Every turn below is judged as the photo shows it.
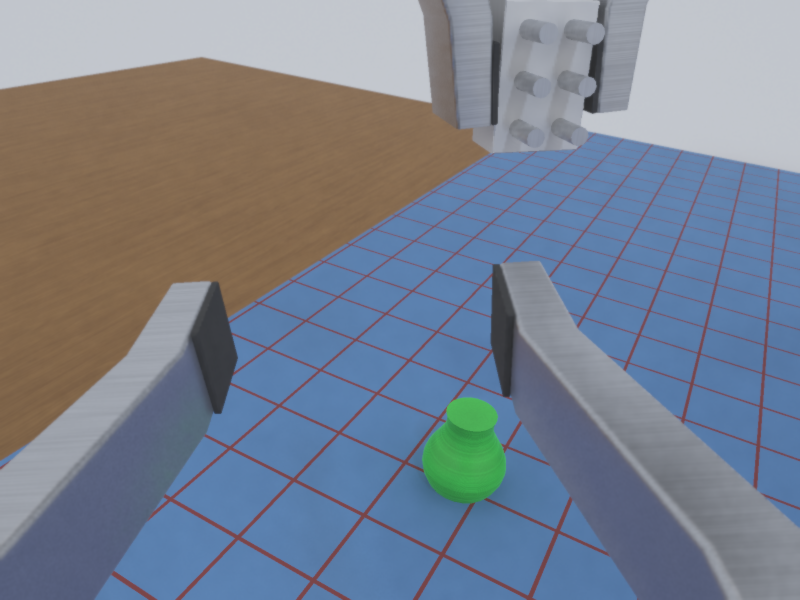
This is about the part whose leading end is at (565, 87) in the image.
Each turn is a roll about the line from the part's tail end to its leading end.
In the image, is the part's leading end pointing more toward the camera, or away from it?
Toward
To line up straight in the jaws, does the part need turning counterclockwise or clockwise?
Counterclockwise
